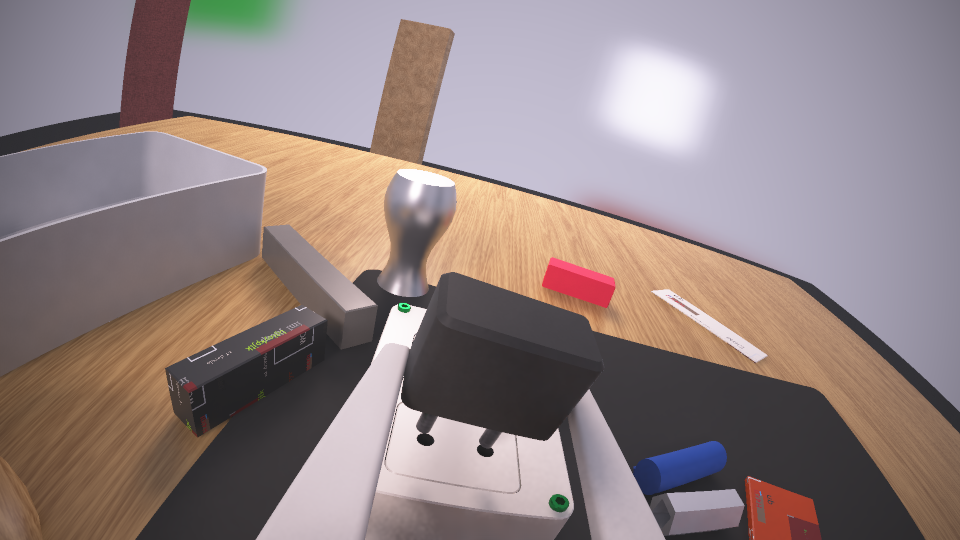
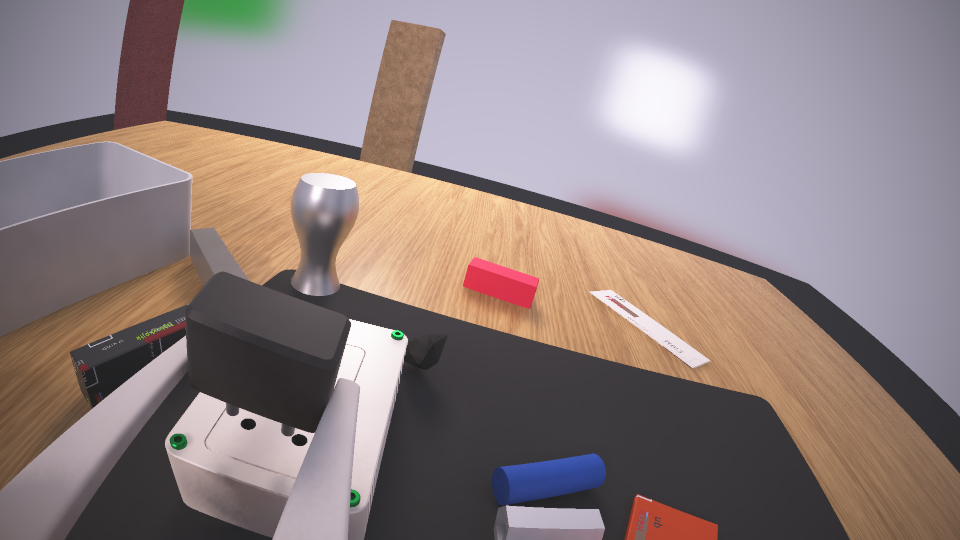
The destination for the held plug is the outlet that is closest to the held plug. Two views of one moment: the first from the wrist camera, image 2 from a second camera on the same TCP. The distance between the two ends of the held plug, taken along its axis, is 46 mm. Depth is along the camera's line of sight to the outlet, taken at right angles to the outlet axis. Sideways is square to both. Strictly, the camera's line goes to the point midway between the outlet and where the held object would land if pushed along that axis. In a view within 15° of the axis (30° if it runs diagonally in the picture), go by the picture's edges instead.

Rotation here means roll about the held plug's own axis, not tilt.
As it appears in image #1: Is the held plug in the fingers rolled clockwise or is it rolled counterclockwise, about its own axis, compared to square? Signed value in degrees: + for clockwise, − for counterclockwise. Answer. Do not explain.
-3
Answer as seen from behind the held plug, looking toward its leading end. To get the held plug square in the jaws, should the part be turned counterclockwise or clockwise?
clockwise
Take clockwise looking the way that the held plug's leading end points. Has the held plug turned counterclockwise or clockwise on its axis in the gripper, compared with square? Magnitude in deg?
counterclockwise, 3 degrees
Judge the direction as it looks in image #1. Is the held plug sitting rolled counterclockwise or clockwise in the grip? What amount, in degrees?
counterclockwise, 3 degrees
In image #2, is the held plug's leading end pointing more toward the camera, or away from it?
away
